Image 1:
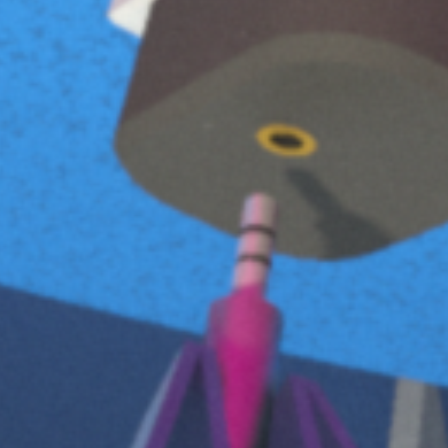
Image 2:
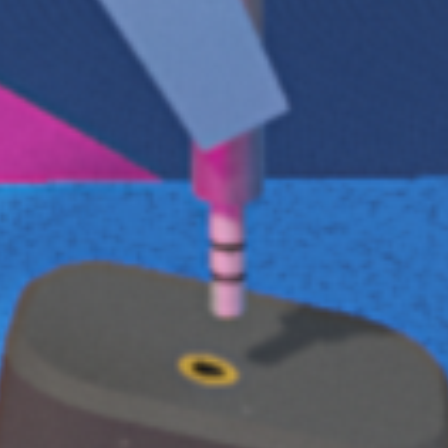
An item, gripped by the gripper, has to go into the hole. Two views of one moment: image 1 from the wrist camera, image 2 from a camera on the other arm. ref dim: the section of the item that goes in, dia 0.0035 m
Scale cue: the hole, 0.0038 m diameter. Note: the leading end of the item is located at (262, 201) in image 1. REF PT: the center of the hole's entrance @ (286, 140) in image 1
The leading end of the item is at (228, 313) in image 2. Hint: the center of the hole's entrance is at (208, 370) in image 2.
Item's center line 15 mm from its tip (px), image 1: (244, 324)
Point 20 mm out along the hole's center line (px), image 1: (248, 316)
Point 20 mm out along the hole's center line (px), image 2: (245, 196)
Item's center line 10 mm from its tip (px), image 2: (228, 225)
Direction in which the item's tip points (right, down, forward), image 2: [0.03, 0.95, 0.29]
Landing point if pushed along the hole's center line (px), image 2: (215, 375)
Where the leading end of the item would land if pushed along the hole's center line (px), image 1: (276, 140)
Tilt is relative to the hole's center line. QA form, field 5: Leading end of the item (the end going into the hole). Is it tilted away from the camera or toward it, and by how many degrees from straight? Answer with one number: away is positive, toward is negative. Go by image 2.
3.0°
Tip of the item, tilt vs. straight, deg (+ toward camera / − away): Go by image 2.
-3.0°
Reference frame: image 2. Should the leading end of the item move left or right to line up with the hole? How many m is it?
0.001 m left
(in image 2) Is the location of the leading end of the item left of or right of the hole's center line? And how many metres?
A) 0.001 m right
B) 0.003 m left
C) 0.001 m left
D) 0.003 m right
A
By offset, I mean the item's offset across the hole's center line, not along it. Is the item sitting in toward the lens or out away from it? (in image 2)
in
